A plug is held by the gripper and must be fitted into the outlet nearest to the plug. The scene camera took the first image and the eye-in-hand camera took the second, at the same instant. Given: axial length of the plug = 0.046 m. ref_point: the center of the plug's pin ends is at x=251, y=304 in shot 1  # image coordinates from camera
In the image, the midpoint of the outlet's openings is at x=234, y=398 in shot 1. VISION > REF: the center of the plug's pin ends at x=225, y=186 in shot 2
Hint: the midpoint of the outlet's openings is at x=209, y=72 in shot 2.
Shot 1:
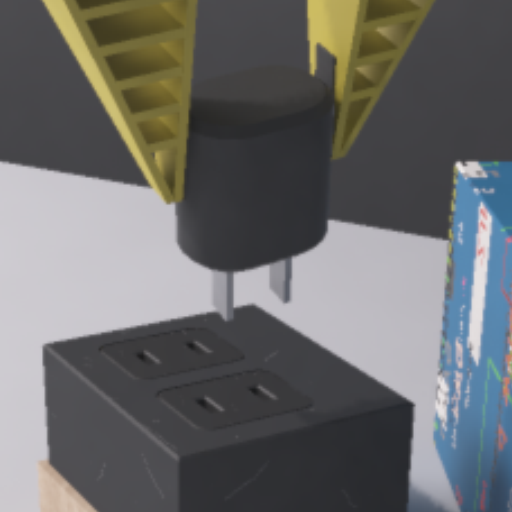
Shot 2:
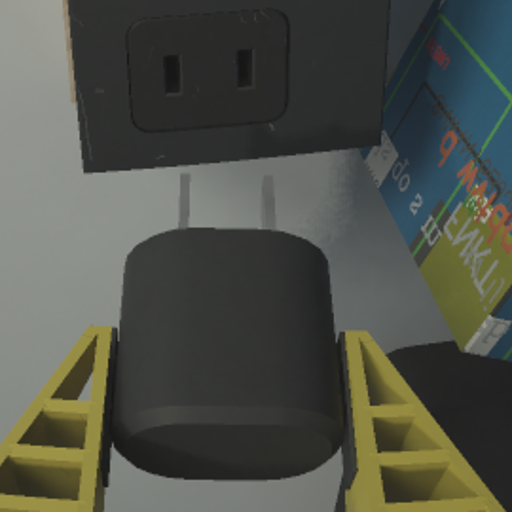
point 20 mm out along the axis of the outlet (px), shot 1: x=235, y=308
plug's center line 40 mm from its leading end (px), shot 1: x=253, y=123
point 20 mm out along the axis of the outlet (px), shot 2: x=227, y=132
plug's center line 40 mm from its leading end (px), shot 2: x=227, y=414
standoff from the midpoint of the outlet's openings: 24 mm
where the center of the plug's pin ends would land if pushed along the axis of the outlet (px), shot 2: x=205, y=111
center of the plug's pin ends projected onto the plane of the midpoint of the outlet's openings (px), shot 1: x=249, y=412
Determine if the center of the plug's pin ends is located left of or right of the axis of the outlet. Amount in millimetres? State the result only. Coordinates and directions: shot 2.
left, 2 mm
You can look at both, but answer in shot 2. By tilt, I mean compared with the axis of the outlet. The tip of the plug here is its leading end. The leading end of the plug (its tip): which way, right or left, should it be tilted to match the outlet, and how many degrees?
Left, 11°
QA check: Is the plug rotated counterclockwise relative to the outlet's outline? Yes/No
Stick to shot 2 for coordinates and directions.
No
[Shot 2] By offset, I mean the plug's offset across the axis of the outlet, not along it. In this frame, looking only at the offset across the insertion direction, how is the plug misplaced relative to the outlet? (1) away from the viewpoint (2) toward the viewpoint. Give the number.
1
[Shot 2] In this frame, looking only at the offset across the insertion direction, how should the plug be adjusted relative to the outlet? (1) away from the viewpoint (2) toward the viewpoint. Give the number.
2
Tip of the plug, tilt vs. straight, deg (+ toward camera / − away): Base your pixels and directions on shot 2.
12°
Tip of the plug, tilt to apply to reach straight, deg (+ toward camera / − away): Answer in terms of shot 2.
-12°
